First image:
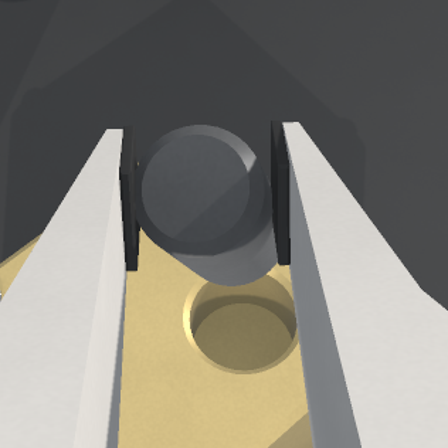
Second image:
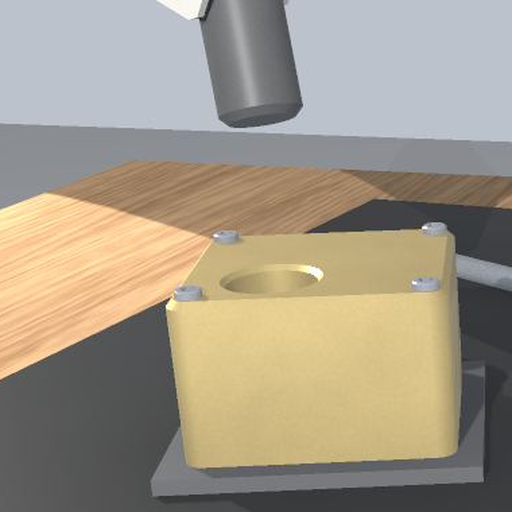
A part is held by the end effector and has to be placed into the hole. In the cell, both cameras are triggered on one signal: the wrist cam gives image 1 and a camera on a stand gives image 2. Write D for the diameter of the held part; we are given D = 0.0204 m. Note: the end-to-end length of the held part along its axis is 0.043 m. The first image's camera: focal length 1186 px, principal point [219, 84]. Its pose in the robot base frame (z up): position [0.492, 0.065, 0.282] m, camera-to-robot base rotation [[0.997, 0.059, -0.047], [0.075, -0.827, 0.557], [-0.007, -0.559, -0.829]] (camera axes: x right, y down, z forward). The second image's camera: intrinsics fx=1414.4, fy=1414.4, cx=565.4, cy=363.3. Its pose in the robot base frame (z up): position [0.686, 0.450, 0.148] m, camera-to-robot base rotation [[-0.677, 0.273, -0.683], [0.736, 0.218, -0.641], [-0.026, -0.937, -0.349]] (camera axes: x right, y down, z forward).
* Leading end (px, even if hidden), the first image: [233, 231]
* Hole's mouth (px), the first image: [243, 316]
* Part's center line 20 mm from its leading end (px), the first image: [217, 213]
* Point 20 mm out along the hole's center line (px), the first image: [244, 275]
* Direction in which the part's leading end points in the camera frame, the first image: [0.15, 0.27, 0.95]
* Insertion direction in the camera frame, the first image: [0.01, 0.56, 0.83]
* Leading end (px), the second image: [262, 120]
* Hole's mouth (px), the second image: [271, 278]
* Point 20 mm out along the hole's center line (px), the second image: [263, 200]
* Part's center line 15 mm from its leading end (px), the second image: [250, 59]
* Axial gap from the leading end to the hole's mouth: 39 mm
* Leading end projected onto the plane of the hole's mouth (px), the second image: [278, 276]
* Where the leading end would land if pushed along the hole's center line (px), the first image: [232, 316]
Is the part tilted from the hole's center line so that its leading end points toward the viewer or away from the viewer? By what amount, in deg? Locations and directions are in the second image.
19.2° toward
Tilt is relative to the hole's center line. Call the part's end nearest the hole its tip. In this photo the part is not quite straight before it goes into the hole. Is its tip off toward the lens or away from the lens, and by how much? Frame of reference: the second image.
Toward the lens, 19.2°
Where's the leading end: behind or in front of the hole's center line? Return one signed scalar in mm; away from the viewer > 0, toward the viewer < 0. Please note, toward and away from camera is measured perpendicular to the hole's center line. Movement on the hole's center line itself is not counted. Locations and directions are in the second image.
+1
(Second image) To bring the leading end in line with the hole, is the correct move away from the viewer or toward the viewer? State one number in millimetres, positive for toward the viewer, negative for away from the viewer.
+1
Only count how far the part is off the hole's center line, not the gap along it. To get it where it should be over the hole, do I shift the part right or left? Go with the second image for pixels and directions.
left
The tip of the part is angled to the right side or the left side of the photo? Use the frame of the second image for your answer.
It is angled to the right side.
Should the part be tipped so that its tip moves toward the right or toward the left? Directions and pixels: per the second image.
Its tip should move toward the left.
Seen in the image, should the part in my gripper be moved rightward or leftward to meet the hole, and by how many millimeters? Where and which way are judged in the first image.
Rightward, 2 mm
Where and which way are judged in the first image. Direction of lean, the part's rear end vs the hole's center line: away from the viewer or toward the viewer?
Toward
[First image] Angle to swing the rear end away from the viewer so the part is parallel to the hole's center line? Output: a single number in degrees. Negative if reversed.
+18.3
